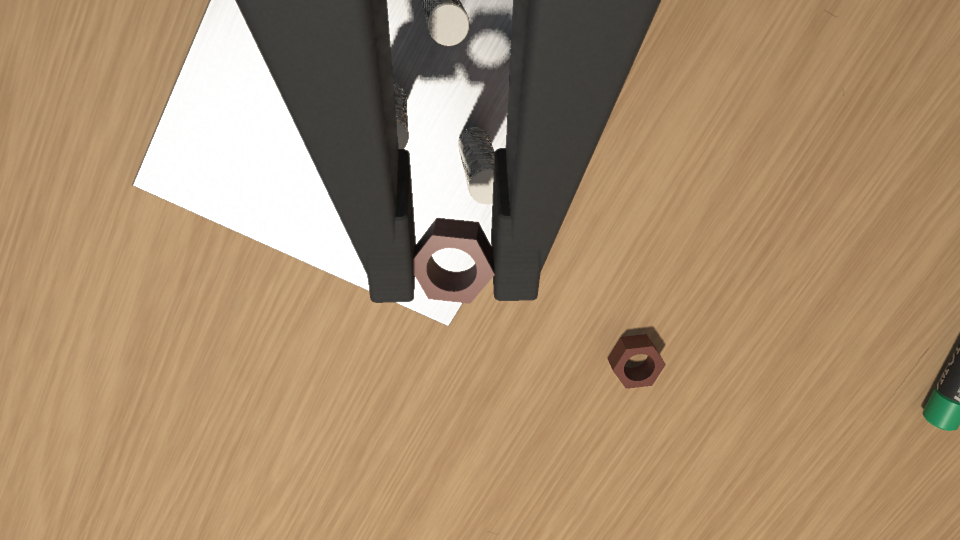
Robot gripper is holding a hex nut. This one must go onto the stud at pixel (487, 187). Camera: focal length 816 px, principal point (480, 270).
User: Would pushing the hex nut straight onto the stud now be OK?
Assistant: Not yet. Swing the hex nut's back end 10° right and 3° toward the camera, pivoting on its leading end. Move the hex nut 10.8 mm right and 1.5 mm toward the camera. Then push it straight on.
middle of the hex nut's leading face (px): (455, 250)
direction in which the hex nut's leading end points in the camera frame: [0.07, -0.51, 0.85]
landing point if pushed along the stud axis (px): (447, 202)
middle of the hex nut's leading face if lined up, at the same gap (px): (501, 233)
